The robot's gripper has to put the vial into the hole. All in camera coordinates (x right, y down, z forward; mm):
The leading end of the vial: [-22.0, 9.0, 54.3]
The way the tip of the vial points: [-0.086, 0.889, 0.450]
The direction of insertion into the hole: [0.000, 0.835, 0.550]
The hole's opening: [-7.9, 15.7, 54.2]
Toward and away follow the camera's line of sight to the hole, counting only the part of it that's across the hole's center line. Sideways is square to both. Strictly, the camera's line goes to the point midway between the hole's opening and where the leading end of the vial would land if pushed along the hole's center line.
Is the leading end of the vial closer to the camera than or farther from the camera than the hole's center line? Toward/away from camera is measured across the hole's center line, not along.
farther

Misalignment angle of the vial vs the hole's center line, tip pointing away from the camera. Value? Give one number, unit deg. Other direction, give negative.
-4

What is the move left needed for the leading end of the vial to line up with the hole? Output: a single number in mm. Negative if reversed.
-11.8

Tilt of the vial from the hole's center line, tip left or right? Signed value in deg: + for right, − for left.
-7
